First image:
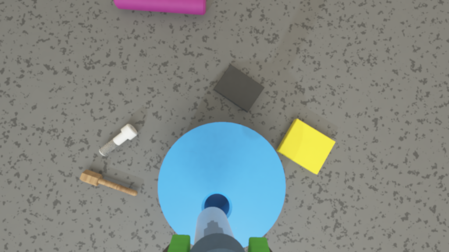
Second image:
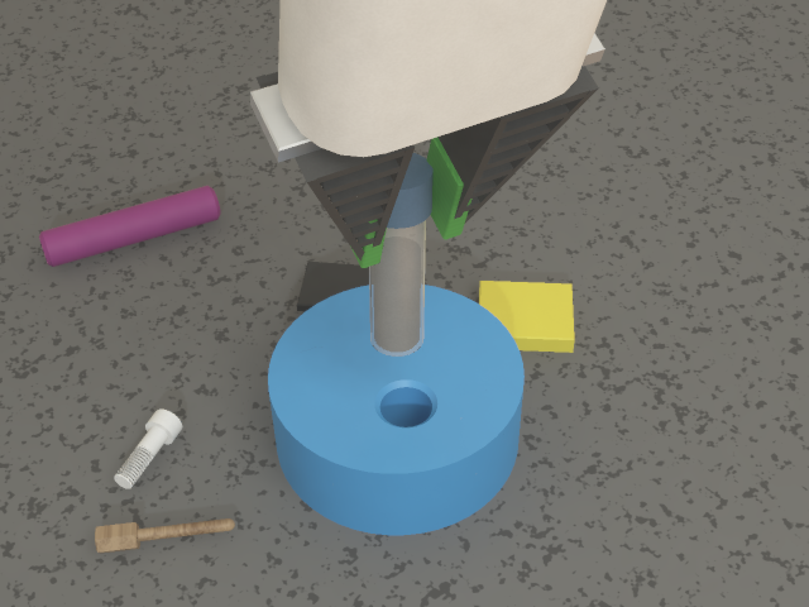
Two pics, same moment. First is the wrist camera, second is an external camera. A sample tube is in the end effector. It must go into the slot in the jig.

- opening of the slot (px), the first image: (216, 207)
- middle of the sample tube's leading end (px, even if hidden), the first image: (212, 222)
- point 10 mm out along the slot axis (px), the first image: (216, 211)
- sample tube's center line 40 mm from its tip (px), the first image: (215, 248)
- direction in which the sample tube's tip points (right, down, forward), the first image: [-0.09, 0.14, 0.99]
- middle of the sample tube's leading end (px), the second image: (397, 340)
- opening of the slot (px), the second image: (406, 403)
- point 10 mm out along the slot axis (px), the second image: (405, 385)
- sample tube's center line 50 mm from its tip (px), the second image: (397, 221)
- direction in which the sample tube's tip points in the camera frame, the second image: [0.00, 0.77, 0.64]
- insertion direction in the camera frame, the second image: [0.01, 0.71, 0.70]
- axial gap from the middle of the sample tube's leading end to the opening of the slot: 0.034 m
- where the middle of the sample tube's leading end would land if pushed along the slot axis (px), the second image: (398, 404)
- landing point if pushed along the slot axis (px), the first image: (213, 206)

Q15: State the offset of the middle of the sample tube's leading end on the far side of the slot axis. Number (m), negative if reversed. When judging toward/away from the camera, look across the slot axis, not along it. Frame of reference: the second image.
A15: -0.001

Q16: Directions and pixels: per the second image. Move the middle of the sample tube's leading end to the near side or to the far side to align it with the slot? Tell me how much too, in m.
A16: far side, 0.001 m

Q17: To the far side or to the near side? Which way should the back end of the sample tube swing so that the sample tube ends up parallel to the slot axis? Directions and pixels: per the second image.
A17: near side

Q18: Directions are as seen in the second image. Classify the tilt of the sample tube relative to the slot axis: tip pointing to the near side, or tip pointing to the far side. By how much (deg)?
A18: near side, 5°
